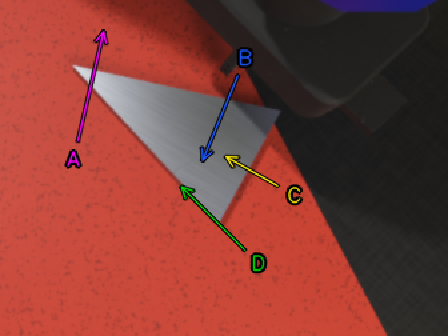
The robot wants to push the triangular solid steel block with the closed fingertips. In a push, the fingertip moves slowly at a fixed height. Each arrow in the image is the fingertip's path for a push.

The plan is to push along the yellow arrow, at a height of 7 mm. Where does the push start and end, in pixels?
From (277, 185) to (226, 156)

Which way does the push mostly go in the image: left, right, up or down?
left

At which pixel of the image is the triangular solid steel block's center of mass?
(188, 133)

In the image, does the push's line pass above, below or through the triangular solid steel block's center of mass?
Through it

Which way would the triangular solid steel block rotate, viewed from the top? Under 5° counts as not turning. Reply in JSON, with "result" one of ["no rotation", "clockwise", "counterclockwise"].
{"result": "no rotation"}
